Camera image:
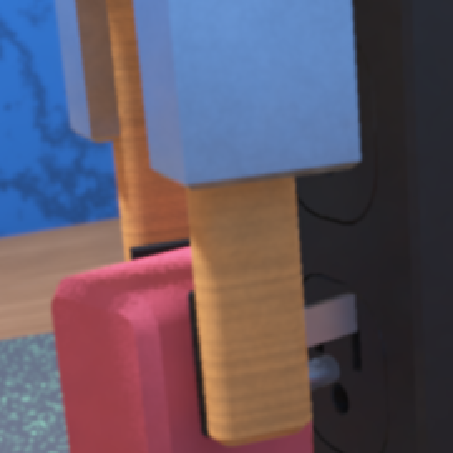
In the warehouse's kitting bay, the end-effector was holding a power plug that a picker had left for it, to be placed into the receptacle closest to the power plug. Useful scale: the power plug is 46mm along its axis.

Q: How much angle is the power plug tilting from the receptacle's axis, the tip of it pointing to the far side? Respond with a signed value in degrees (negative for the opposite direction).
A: 10
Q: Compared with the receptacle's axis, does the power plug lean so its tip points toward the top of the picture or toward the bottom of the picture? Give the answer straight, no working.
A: Up
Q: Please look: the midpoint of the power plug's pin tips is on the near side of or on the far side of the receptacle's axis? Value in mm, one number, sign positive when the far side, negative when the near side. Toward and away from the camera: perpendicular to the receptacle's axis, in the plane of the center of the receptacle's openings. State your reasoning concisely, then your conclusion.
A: Tip at (329, 334), receptacle at (338, 368)
Gap along the axis ≈ 7.2 mm
Pushed straight in, it lands at (365, 326)
Its miss has a component of 36.3 px to the near side
Scale that way ≈ 2.86 px/mm
Offset = 36.3 / 2.86 = 12.7 mm
=> -12.7
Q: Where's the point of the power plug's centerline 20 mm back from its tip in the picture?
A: (238, 364)
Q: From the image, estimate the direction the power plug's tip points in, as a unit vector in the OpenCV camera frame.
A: [0.76, -0.24, 0.61]
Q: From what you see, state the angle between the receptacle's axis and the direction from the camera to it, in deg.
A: 61°
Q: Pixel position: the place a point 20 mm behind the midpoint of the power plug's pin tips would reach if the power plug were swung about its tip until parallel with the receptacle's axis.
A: (224, 359)
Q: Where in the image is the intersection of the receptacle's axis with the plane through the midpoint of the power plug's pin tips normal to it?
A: (304, 377)
